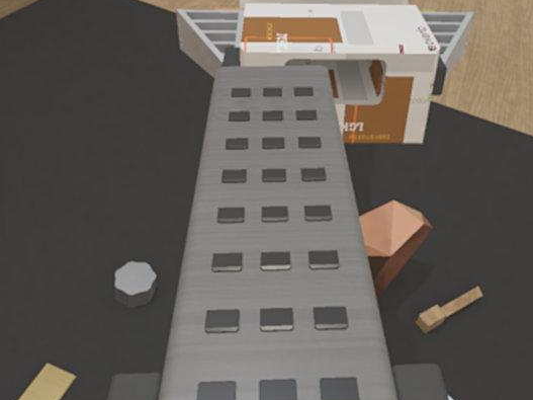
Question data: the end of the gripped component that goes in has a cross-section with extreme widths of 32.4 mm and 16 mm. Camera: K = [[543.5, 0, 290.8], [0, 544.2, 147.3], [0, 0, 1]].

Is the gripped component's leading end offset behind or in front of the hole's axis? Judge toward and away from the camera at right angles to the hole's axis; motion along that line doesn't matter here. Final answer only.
in front
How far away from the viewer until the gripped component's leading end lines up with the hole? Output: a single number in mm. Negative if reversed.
8.6
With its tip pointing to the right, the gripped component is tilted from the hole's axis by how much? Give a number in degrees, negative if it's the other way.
-1
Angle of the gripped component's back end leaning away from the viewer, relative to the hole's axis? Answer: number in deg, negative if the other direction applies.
-1
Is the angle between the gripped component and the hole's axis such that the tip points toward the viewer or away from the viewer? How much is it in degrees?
1° away
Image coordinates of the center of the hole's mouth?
(334,82)
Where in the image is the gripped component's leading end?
(272,89)
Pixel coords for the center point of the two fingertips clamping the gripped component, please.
(277,390)
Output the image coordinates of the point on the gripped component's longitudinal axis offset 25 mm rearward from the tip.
(273,135)
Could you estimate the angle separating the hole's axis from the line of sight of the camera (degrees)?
29
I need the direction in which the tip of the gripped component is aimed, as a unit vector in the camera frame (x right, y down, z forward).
[-0.04, -0.56, 0.83]
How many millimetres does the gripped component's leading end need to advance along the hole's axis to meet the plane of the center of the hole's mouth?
16.9 mm
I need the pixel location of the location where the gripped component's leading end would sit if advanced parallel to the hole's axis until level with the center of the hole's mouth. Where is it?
(272,64)
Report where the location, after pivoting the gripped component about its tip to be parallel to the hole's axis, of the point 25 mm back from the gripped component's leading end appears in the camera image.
(271,137)
